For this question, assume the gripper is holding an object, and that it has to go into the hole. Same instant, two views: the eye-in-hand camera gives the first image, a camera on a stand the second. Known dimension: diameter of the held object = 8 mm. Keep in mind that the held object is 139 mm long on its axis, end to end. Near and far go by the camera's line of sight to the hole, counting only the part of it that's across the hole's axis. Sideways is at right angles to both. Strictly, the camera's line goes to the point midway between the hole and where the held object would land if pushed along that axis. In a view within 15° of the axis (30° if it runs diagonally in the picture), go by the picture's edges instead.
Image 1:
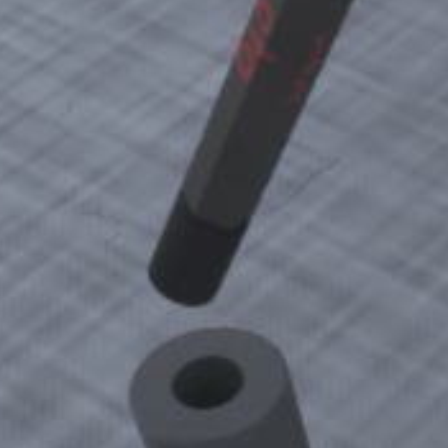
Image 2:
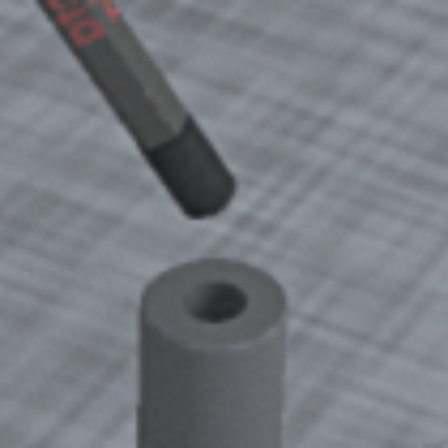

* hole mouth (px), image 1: (207, 382)
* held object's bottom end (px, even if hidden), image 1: (180, 284)
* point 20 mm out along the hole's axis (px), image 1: (167, 260)
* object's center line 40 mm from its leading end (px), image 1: (299, 14)
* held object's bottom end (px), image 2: (213, 201)
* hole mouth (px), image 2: (214, 301)
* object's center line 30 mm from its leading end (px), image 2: (99, 37)
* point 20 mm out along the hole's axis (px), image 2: (219, 178)
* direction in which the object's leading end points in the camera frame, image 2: [0.37, 0.74, 0.57]
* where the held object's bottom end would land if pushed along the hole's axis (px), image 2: (209, 301)
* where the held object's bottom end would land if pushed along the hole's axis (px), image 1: (213, 382)
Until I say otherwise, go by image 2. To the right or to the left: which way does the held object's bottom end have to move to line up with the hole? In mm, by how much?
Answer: right, 0.7 mm
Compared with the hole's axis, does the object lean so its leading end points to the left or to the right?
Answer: right
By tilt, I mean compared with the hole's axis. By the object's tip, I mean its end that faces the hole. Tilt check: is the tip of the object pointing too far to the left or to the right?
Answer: right
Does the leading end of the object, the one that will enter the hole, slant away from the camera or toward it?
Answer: away
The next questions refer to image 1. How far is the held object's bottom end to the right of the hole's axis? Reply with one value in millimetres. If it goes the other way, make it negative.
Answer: 0.6
